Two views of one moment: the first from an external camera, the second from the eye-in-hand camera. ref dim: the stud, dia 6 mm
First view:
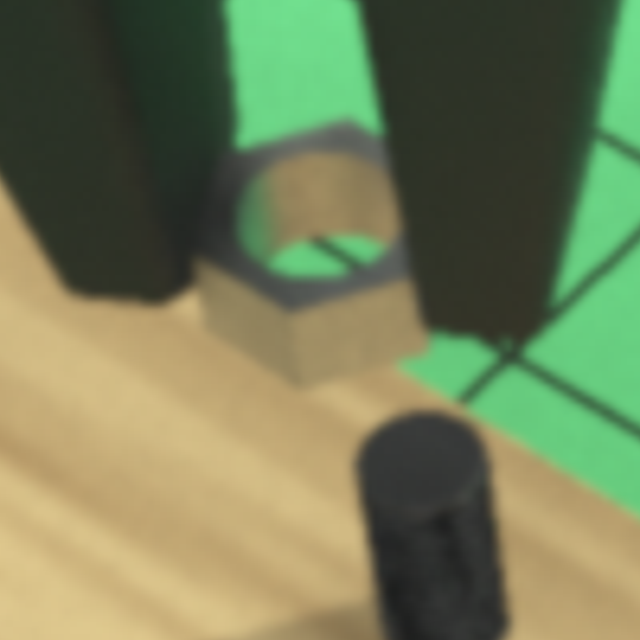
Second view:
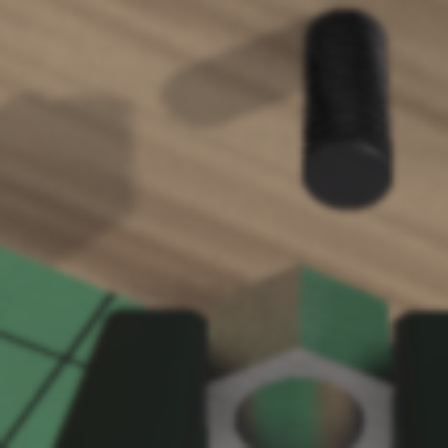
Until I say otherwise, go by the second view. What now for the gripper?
Move the held nut 2.9 mm right. Then slide it straight on.

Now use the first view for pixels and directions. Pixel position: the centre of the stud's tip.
(421, 457)

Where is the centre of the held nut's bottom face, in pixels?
(331, 296)

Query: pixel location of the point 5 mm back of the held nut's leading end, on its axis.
(319, 215)

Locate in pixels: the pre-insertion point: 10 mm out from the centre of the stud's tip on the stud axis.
(398, 304)

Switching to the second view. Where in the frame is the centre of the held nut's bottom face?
(300, 330)

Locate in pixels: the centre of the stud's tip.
(348, 179)

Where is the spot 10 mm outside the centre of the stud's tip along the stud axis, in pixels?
(351, 330)

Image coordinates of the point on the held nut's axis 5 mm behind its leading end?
(299, 420)

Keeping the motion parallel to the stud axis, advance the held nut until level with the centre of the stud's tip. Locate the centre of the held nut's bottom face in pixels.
(302, 179)

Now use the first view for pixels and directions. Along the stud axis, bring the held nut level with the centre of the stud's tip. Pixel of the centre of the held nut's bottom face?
(356, 450)

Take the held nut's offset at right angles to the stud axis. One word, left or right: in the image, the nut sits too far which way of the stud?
left

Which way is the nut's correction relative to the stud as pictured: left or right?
Right
